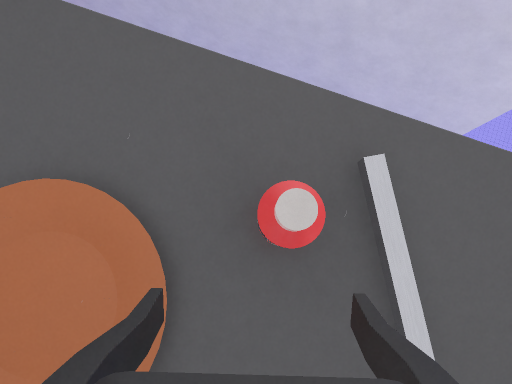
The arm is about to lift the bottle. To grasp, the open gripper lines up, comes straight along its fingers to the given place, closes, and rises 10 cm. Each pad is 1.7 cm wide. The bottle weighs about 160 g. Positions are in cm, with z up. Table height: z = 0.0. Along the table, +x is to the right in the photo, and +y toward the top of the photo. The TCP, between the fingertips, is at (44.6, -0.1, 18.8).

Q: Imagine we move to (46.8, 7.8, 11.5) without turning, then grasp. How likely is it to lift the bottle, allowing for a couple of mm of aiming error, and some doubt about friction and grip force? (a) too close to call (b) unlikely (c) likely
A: b
